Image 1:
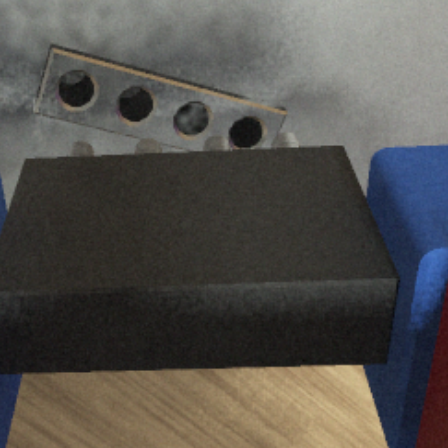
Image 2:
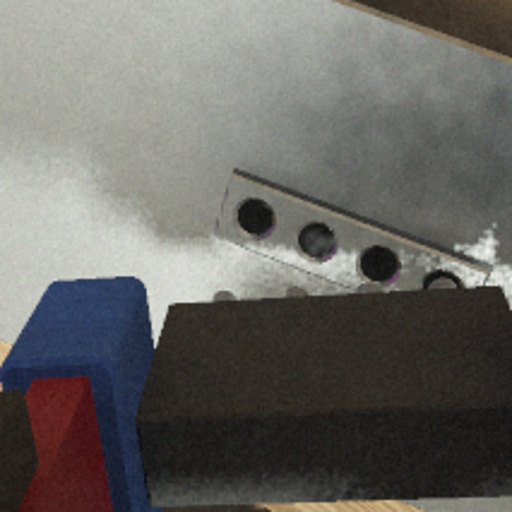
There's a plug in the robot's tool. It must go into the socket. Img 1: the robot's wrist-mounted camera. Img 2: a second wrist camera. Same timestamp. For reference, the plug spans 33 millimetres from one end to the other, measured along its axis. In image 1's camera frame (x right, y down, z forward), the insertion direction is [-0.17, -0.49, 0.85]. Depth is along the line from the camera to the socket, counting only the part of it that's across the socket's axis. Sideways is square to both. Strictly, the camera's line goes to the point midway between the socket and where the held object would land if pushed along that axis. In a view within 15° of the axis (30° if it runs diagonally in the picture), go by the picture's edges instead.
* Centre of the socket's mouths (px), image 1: [165, 113]
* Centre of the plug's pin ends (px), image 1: [182, 148]
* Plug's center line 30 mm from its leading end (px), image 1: [188, 310]
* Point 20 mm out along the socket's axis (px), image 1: [200, 180]
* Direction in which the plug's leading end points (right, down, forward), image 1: [0.03, -0.55, 0.84]
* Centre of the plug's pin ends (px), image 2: [331, 297]
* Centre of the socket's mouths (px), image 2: [346, 254]
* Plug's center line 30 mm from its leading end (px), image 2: [338, 440]
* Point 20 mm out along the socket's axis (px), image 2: [315, 333]
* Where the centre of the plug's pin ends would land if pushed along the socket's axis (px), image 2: [348, 255]
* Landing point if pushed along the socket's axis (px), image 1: [164, 113]
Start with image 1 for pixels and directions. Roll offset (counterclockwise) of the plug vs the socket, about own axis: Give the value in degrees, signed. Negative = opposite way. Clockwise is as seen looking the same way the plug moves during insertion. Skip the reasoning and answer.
22
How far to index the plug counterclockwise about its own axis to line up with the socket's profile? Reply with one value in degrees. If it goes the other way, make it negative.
-22
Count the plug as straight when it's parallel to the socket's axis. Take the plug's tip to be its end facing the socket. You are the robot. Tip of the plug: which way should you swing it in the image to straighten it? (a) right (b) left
b
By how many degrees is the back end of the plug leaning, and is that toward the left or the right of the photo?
11°, toward the left.
